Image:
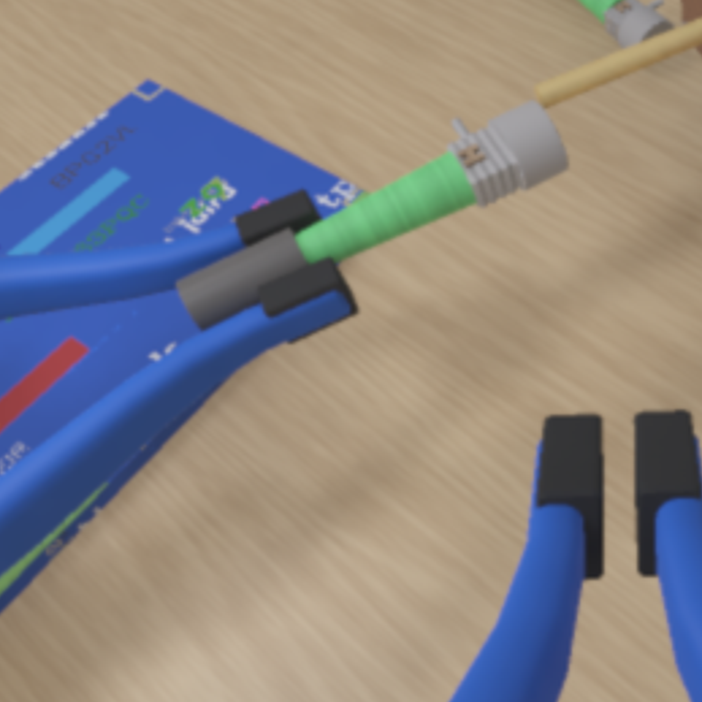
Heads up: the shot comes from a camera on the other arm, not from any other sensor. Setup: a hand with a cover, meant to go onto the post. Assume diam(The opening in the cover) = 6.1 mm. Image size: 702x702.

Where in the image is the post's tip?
(539, 97)

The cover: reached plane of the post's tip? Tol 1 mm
yes

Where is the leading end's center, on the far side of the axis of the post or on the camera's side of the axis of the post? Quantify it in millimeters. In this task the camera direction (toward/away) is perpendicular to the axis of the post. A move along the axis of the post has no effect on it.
Can't tell exactly from this view: probably between 8.0 mm to the camera's side and 6.0 mm to the far side. I'd look again from closer, or from another side.

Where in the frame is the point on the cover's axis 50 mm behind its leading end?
(332, 240)

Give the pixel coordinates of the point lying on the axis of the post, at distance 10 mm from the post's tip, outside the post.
(496, 114)

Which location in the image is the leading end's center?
(549, 135)

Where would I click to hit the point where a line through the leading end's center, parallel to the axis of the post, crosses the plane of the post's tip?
(552, 134)

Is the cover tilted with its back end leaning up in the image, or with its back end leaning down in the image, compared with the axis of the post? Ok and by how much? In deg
down, 2.8°

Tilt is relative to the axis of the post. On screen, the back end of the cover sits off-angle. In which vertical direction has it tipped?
Down

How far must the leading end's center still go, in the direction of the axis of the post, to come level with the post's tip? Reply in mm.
0.7 mm
